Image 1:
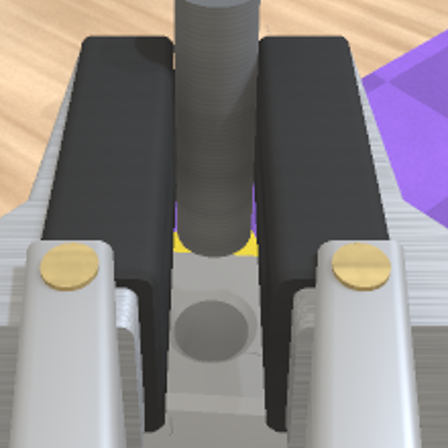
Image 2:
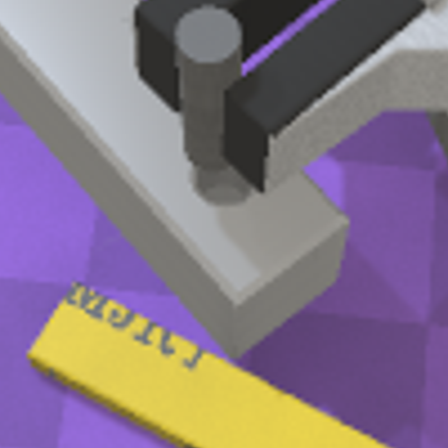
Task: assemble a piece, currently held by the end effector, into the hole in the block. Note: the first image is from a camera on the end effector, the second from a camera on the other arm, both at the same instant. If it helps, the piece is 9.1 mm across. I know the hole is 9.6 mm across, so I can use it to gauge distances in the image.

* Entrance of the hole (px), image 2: (225, 175)
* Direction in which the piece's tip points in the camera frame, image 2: [0.01, 0.43, 0.90]
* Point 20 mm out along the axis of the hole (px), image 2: (227, 118)
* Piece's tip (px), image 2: (212, 146)
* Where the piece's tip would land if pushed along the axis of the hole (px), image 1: (214, 306)
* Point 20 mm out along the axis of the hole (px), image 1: (210, 209)

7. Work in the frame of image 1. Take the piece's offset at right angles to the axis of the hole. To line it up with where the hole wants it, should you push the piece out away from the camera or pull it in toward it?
Pull in

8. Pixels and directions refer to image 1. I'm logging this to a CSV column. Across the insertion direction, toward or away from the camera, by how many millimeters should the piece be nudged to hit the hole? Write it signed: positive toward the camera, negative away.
2.9
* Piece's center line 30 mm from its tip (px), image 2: (208, 50)
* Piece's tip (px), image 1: (214, 230)
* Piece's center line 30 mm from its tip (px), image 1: (216, 21)
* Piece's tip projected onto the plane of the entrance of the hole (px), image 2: (211, 184)
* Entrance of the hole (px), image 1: (211, 324)

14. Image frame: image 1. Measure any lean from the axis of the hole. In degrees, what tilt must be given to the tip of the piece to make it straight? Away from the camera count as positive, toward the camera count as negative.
+2°

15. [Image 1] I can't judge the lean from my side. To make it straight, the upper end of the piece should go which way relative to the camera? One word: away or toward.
toward

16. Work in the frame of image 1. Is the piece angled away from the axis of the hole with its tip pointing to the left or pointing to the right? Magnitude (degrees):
Left, 1°
